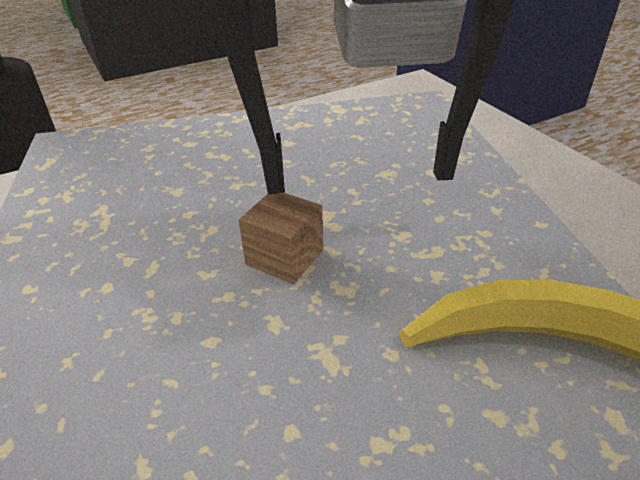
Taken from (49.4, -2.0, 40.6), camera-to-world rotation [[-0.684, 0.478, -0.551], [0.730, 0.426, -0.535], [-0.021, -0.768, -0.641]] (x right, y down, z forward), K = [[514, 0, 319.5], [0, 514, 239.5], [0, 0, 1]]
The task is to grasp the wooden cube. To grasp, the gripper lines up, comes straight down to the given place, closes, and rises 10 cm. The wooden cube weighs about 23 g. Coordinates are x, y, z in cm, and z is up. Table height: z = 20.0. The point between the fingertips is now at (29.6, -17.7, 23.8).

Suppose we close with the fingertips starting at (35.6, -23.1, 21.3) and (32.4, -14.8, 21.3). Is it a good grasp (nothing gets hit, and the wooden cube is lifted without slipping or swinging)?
Yes.
